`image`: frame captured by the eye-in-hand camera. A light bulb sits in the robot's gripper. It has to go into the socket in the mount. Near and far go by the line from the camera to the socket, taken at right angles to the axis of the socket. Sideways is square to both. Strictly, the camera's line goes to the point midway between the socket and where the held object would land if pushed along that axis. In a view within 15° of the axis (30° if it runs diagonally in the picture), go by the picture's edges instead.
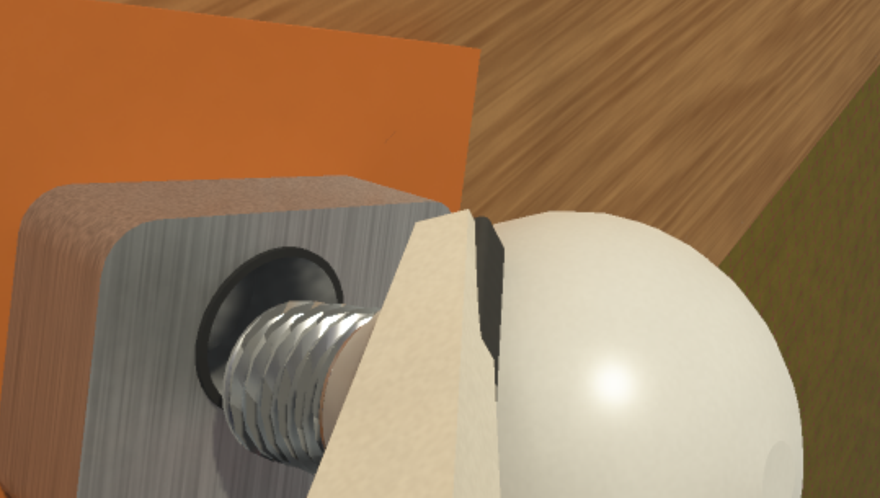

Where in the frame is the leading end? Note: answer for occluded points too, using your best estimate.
(287, 377)
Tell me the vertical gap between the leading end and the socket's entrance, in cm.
0.88 cm
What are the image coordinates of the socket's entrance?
(276, 332)
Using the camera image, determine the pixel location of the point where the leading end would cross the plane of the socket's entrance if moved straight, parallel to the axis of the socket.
(256, 361)
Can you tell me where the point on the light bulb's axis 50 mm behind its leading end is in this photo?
(516, 425)
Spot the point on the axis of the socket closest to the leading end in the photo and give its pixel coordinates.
(308, 347)
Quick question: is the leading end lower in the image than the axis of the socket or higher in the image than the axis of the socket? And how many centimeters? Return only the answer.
lower, 0.57 cm
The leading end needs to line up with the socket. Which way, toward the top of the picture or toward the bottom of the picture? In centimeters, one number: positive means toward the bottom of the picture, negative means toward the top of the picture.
-0.57
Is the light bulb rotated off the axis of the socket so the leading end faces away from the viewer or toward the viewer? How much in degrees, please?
away, 7 degrees
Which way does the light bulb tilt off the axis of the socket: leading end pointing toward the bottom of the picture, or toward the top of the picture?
down
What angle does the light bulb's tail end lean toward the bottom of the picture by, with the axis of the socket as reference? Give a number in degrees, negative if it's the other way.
-9
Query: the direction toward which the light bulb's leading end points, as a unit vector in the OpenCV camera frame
[-0.78, 0.06, 0.62]
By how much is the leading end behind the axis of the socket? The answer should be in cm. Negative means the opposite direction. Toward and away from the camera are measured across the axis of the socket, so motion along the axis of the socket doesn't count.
-0.08
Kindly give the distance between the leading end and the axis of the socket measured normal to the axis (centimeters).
0.58 cm
